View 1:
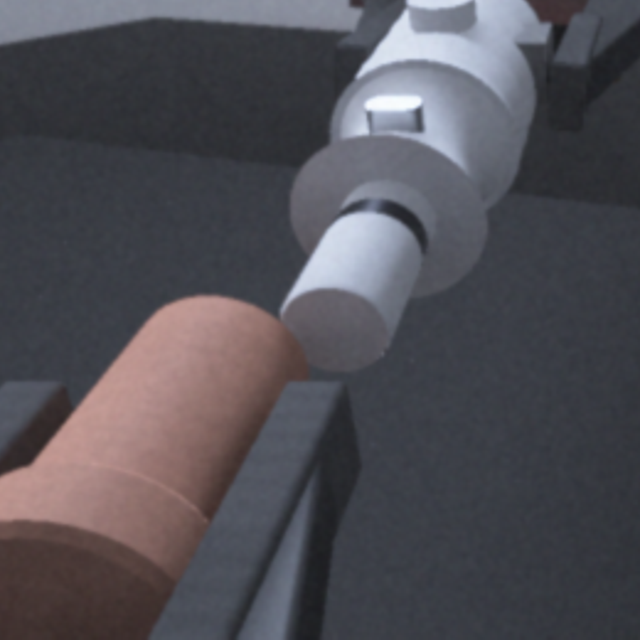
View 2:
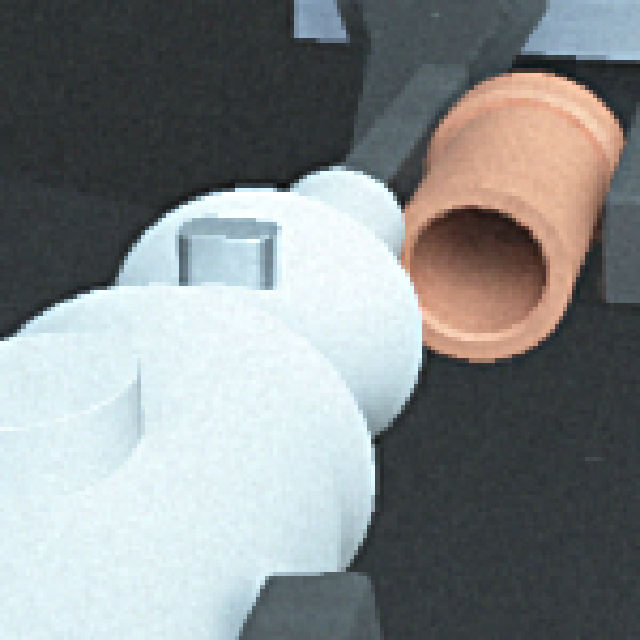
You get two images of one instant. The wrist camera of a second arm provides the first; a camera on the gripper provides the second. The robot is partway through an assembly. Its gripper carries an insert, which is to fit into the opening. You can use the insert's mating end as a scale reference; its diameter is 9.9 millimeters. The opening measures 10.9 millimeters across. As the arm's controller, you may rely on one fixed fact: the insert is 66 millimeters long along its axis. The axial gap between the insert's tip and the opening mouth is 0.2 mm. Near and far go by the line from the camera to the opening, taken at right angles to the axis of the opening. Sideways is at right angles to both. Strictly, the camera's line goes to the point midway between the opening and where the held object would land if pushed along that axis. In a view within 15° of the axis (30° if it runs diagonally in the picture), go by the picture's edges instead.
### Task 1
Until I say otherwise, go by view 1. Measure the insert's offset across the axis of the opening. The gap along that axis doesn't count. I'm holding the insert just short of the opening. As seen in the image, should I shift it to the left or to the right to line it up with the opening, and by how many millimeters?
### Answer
To the left, 7 mm
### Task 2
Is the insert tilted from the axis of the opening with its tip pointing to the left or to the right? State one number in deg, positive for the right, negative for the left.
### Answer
1
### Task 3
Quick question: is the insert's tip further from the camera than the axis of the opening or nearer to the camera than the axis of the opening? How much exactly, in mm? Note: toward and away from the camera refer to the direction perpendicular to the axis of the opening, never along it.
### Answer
9 mm nearer
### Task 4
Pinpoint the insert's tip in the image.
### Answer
(334, 330)
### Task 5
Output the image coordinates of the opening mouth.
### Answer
(224, 364)
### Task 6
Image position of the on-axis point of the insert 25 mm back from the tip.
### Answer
(407, 182)
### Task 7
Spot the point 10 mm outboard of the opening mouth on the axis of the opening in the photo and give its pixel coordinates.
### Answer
(270, 293)
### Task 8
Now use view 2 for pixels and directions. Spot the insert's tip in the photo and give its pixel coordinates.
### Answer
(343, 225)
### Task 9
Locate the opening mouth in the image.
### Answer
(476, 274)
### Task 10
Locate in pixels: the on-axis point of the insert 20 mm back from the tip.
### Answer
(254, 351)
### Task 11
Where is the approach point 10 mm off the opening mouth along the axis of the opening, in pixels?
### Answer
(445, 335)
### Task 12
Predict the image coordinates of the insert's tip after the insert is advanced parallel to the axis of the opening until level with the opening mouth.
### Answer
(344, 224)
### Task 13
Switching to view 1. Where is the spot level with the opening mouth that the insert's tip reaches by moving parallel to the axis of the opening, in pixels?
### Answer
(333, 332)
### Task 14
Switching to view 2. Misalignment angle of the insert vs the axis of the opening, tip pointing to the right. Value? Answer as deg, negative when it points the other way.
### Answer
-1
